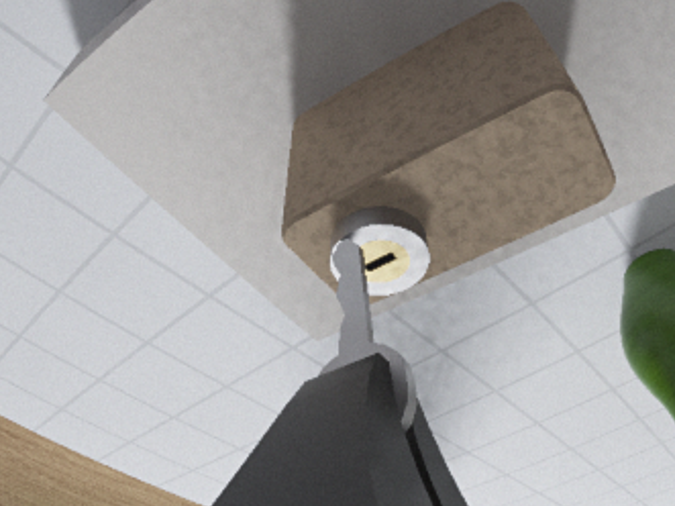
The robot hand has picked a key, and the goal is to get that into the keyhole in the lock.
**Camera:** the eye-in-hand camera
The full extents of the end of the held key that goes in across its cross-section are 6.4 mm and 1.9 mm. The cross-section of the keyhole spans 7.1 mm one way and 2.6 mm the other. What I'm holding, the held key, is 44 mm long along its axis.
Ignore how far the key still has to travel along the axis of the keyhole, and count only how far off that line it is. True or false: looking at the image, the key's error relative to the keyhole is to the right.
False
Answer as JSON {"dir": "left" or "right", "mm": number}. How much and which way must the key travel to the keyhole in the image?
{"dir": "right", "mm": 6.6}
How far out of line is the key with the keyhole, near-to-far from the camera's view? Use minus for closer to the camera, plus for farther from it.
-6.0 mm
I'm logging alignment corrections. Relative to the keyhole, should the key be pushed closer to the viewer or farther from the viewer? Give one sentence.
It should be pushed farther from the viewer.
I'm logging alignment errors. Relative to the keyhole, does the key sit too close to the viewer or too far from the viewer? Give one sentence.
It sits too close to the viewer.
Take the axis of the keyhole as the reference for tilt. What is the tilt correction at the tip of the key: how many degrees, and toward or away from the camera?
5° away from the camera
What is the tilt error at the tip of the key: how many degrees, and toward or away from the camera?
5° toward the camera
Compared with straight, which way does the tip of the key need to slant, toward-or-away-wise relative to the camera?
Away from the camera
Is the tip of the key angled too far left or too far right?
Too far left
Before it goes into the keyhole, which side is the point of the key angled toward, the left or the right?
It's angled toward the left.
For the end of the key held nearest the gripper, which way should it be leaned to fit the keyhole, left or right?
left
